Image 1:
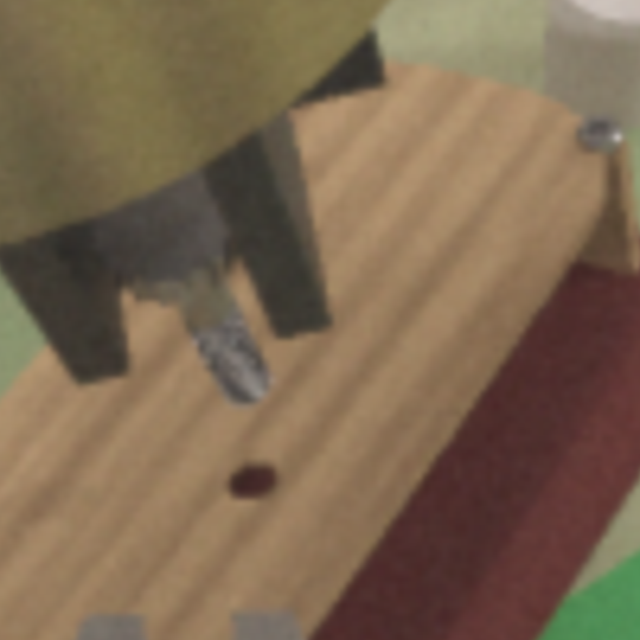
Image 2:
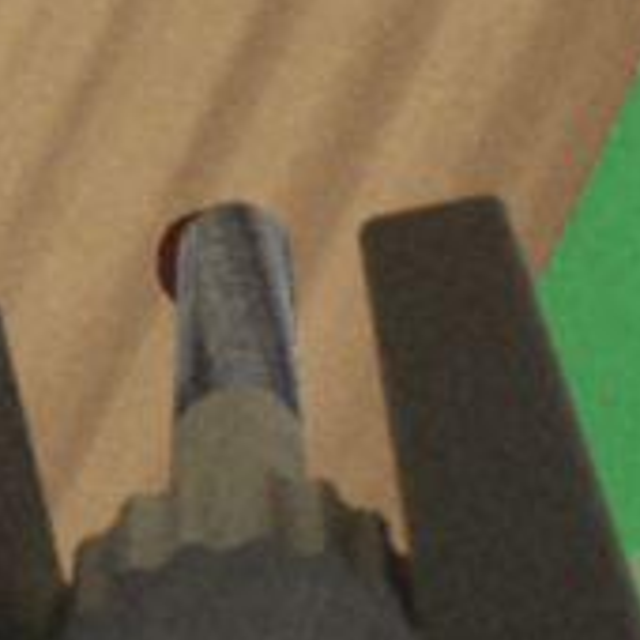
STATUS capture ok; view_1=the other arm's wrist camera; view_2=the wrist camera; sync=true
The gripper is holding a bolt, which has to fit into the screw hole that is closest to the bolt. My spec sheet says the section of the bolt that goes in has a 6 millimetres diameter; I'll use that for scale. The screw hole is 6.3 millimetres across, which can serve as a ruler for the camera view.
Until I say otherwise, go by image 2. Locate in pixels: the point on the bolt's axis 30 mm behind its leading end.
[240, 576]
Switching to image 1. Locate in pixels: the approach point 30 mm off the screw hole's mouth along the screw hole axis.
[187, 285]
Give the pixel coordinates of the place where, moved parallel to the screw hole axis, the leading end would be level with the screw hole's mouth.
[269, 458]
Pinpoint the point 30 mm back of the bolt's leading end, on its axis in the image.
[184, 259]
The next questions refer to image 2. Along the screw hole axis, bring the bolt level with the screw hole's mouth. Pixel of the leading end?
[242, 231]
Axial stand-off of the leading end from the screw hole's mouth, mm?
12.7 mm
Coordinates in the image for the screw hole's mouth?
[206, 265]
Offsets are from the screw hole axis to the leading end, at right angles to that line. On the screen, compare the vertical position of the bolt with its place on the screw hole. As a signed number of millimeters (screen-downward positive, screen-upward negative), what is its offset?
-1.9 mm
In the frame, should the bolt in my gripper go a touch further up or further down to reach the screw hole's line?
down
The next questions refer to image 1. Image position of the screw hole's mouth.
[250, 472]
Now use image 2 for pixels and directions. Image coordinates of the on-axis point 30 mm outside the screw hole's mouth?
[173, 332]
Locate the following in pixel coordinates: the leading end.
[234, 251]
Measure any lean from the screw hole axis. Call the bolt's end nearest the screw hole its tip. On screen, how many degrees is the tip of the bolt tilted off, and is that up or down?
18.8°, up
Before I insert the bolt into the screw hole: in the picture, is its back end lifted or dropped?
Dropped
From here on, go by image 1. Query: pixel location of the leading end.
[245, 383]
